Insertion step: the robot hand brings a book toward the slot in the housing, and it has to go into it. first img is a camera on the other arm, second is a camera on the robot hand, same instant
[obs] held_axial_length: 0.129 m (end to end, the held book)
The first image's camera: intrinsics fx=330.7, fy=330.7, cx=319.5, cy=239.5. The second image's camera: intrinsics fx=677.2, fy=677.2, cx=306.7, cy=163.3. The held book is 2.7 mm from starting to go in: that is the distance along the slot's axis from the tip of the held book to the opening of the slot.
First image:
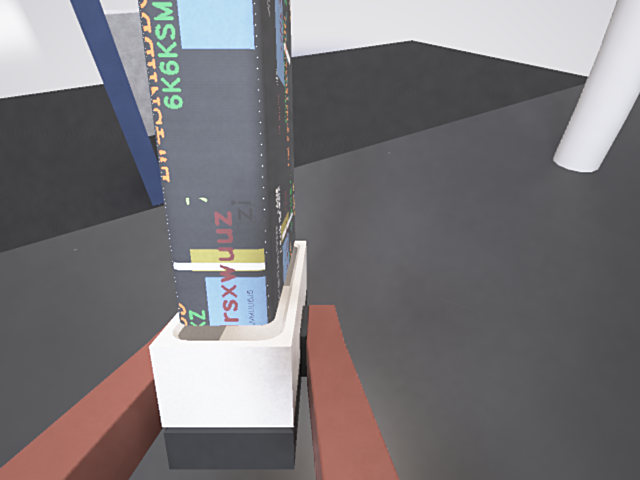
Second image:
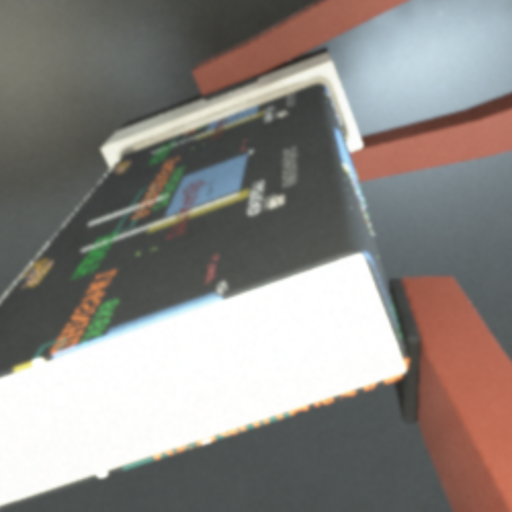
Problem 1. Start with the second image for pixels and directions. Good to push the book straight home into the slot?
Yes. It's lined up and straight, so guide it straight in.

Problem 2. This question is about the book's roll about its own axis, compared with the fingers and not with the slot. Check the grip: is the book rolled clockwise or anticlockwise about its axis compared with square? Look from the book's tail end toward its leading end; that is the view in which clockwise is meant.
anticlockwise
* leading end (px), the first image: (254, 267)
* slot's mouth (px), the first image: (255, 275)
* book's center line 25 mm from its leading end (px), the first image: (250, 192)
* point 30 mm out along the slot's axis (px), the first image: (250, 185)
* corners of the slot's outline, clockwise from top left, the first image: (244, 243), (298, 243), (277, 337), (171, 337)
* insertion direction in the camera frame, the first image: [0.00, 0.96, 0.28]
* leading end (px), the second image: (232, 149)
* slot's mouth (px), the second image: (232, 147)
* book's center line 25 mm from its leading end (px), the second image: (224, 173)
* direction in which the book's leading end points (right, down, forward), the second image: [-0.02, -0.30, 0.95]
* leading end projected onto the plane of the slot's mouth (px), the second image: (232, 147)
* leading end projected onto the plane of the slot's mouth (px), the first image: (255, 275)
